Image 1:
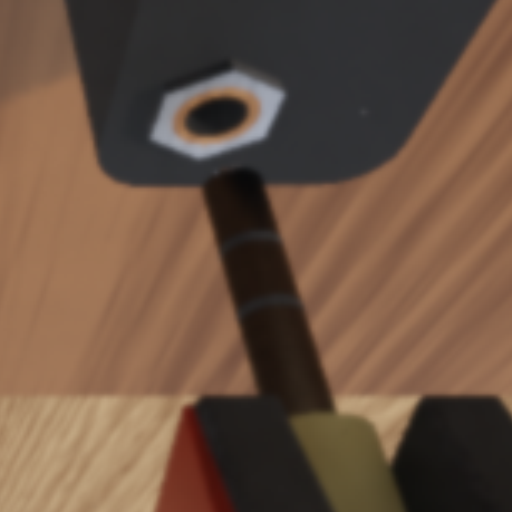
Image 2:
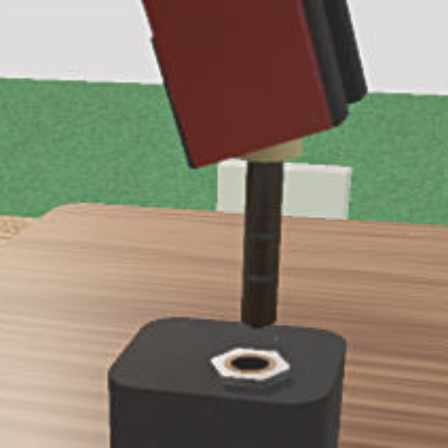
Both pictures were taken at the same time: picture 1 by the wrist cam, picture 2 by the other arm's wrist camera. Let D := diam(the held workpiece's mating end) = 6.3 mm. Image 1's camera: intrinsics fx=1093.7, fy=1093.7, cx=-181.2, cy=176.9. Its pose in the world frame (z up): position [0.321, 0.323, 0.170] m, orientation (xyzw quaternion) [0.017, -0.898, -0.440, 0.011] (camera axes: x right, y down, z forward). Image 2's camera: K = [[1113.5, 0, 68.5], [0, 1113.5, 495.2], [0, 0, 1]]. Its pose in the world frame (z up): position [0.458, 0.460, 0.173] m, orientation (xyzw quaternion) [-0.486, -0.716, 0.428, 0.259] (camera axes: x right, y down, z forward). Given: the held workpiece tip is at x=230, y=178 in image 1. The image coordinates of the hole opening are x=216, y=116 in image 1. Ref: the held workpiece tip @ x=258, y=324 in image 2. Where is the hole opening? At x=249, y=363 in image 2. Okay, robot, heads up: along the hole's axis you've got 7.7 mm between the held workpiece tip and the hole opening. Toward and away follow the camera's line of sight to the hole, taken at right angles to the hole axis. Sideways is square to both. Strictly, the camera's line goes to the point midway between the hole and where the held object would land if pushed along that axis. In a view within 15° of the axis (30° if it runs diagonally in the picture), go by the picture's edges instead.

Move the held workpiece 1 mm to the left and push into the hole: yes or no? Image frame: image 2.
Yes. It's already straight, so go ahead.

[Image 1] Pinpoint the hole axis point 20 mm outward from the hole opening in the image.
x=261, y=268

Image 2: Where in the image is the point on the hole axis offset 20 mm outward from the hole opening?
x=254, y=257

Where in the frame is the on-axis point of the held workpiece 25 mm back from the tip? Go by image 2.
x=264, y=184

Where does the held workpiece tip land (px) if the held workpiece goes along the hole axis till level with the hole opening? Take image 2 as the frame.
x=256, y=364

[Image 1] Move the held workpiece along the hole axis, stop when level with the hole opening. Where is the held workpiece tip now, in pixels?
x=213, y=124

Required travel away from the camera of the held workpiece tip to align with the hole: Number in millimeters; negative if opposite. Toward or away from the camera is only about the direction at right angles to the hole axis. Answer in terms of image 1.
-1

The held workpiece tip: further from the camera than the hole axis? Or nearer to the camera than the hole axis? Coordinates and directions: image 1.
further

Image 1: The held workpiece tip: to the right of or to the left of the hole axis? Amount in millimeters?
0 mm

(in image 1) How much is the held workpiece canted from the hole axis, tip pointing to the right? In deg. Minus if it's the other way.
0
